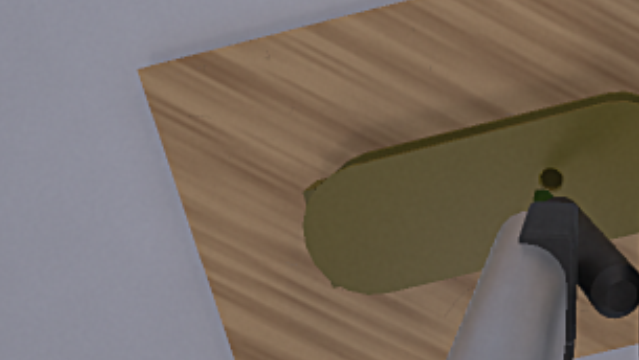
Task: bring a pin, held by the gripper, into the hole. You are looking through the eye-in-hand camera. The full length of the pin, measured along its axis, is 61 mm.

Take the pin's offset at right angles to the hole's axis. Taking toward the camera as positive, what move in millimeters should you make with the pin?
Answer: 1 mm

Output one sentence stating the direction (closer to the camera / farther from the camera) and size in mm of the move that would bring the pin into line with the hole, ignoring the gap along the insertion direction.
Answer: Move it 1 mm closer to the camera.

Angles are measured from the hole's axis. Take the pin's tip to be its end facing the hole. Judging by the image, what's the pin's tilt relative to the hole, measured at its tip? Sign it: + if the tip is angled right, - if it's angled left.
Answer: -18°

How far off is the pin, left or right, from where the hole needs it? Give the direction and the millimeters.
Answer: 3 mm left

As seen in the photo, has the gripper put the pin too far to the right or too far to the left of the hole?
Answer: It has put it too far to the left.
